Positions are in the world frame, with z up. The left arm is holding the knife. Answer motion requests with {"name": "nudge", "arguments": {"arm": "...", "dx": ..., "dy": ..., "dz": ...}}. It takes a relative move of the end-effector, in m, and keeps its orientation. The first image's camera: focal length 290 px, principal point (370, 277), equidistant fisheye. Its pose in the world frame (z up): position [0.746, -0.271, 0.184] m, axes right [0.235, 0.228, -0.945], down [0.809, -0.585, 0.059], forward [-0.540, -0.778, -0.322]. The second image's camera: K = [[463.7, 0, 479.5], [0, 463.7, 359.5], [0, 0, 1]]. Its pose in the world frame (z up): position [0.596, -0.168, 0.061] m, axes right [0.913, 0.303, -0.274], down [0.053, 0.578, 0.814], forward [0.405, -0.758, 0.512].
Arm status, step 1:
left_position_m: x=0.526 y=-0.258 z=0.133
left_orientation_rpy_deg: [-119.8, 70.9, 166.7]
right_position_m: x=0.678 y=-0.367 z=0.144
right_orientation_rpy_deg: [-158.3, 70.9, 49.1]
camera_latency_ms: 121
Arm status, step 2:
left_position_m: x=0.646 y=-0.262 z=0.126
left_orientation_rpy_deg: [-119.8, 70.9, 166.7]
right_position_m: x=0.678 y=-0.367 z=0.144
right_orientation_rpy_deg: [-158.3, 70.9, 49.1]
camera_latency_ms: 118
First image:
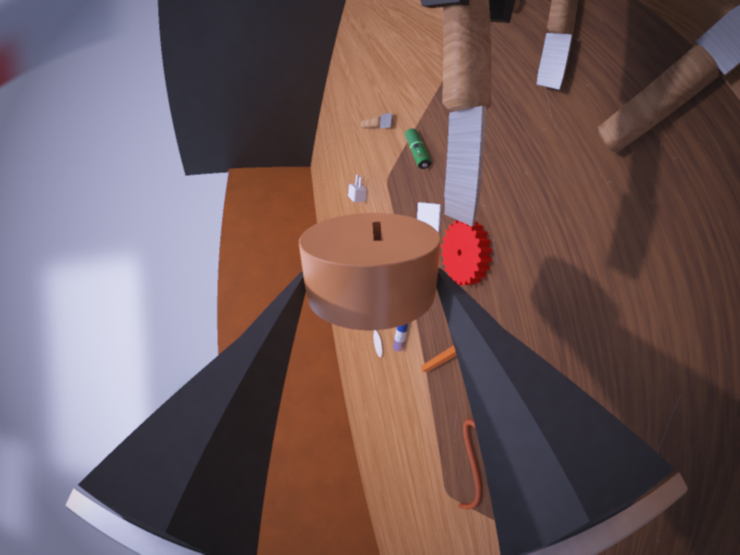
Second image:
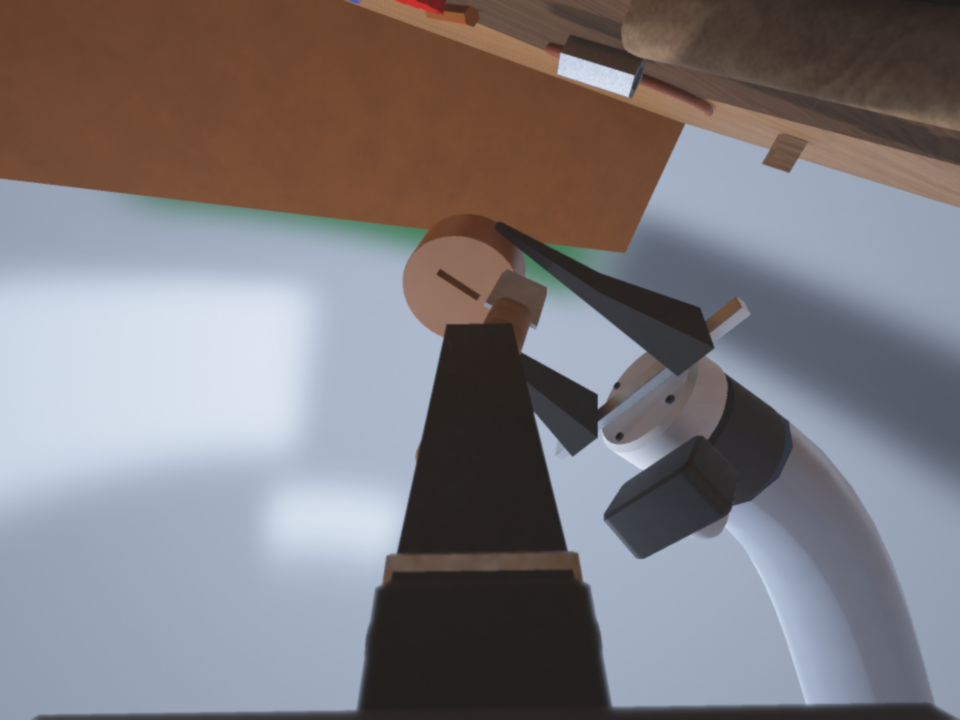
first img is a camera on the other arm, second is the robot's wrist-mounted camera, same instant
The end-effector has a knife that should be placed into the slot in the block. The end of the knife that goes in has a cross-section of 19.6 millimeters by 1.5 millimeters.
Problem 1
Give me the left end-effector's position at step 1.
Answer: x=0.526 y=-0.258 z=0.133
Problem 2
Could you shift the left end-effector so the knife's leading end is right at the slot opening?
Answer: {"name": "nudge", "arguments": {"arm": "left", "dx": -0.018, "dy": -0.024, "dz": 0.017}}
